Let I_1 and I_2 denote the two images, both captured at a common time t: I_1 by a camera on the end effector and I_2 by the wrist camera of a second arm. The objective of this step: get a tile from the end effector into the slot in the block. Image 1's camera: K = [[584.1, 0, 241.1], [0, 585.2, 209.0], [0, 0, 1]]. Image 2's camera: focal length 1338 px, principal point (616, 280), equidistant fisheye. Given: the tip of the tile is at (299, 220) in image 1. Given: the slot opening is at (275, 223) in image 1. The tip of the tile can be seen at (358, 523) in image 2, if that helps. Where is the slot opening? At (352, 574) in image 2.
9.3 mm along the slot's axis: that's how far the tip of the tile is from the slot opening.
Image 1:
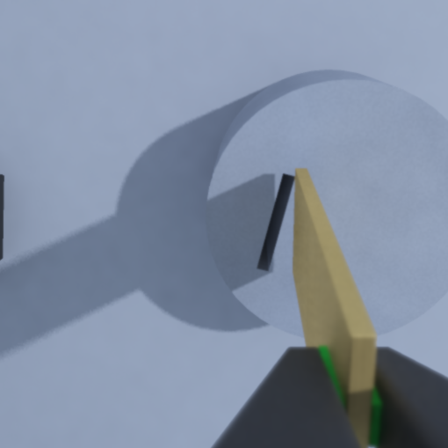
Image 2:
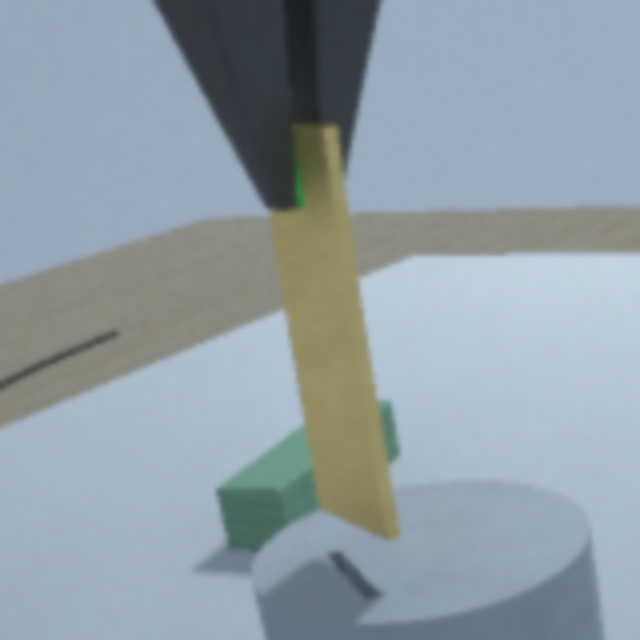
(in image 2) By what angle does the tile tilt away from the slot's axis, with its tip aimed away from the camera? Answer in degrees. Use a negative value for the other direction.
0.0

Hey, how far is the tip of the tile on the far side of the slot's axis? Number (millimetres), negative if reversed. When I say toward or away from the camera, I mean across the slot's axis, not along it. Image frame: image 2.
6.3

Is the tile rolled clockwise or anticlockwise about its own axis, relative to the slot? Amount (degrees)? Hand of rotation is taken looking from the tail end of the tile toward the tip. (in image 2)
14.0° anticlockwise

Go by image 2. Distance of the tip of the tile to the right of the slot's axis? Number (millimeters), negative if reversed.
3.6
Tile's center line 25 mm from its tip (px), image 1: (308, 254)
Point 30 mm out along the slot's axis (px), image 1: (280, 262)
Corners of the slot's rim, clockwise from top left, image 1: (282, 173), (295, 176), (268, 271), (256, 268)
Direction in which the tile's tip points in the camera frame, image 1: [0.01, -0.29, 0.96]
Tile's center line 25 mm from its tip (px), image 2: (340, 419)
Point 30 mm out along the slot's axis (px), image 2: (329, 449)
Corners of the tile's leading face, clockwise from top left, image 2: (320, 510), (331, 506), (400, 537), (388, 541)
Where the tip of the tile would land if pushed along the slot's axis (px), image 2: (365, 560)
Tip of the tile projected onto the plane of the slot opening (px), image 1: (296, 210)
